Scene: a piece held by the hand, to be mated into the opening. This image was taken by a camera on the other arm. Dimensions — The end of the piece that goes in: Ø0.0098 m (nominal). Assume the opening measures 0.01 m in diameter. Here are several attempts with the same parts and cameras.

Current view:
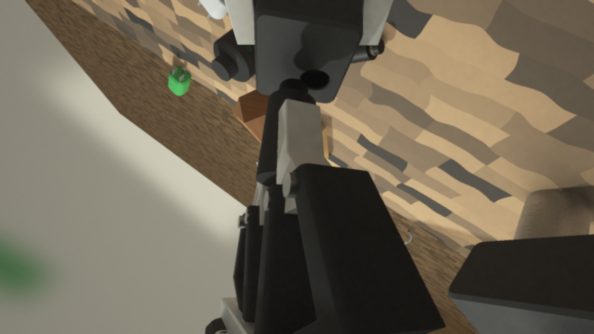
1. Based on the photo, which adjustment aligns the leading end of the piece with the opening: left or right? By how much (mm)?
Right, 6.9 mm
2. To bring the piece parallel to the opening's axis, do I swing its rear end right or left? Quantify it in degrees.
0 degrees
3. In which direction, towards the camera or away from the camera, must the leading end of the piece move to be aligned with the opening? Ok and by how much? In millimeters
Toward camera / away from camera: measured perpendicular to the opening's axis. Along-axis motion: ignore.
Away, 1.9 mm
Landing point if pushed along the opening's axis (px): (295, 75)
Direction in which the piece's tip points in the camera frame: [0.08, -0.92, 0.38]
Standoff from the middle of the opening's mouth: 5.2 mm

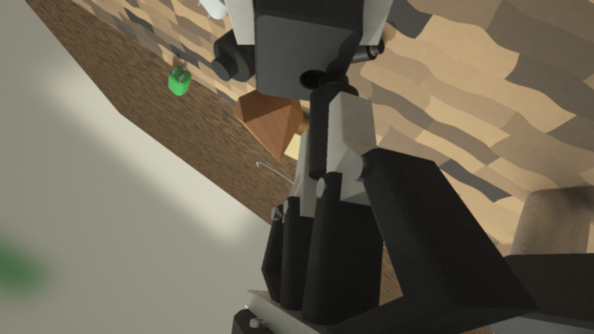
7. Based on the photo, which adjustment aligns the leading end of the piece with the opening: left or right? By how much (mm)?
Left, 6.3 mm
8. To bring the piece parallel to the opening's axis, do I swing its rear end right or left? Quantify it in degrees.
Left, 3 degrees
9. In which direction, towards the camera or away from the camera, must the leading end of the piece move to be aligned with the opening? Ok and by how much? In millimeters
Away, 2.9 mm
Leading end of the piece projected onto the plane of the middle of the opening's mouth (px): (333, 75)
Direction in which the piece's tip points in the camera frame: [0.02, -0.95, 0.32]
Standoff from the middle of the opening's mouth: 1.8 mm

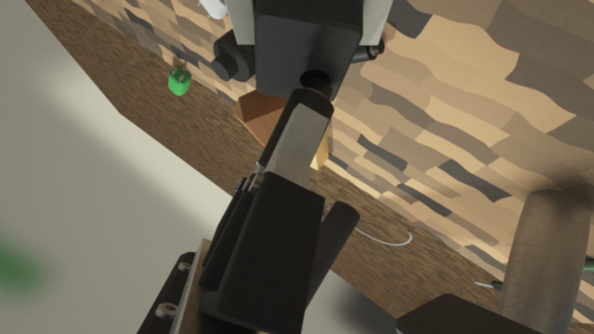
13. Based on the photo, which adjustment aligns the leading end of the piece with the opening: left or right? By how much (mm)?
Left, 2.0 mm
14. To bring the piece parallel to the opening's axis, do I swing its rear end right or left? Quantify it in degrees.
Right, 19 degrees
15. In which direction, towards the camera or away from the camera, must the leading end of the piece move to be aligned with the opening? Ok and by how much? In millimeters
Towards, 0.7 mm
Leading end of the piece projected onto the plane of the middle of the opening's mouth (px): (320, 82)
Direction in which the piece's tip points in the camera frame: [0.40, -0.89, 0.20]
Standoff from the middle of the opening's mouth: 1.8 mm

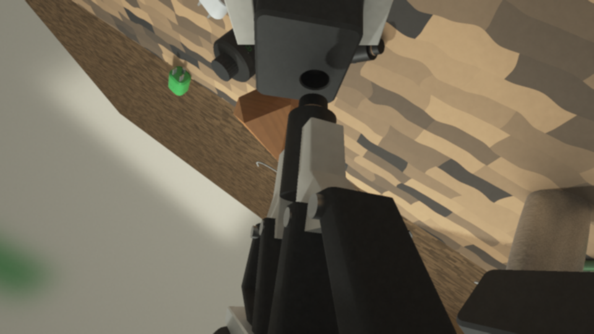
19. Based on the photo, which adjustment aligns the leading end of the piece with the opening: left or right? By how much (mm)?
0.0 mm
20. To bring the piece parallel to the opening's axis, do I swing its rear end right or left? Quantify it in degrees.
0 degrees
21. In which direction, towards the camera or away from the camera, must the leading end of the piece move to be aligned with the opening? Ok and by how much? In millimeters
0.0 mm
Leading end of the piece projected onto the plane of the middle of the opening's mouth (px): (315, 80)
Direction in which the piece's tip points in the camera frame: [0.08, -0.93, 0.35]
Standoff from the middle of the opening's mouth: 8.6 mm
